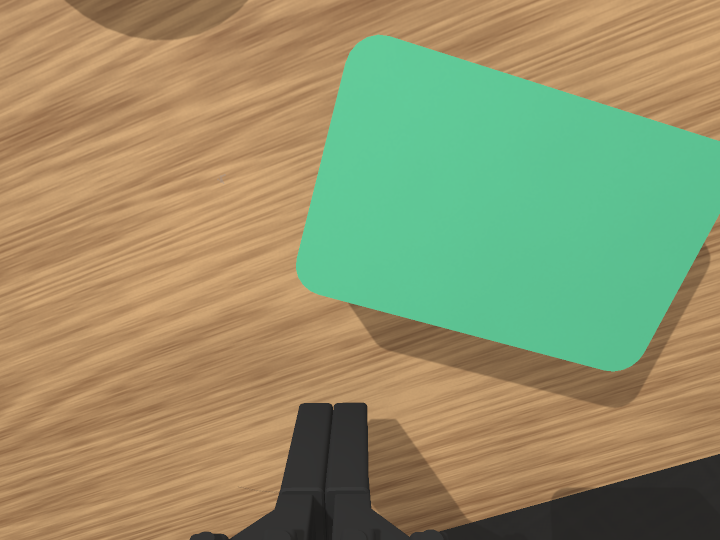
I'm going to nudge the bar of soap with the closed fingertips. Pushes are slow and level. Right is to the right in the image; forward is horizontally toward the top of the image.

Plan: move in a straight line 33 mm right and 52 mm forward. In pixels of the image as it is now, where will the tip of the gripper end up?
(451, 267)

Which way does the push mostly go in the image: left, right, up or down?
up

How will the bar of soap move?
It slides along with almost no turn.

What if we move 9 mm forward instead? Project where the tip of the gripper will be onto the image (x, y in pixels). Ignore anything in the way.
(333, 402)
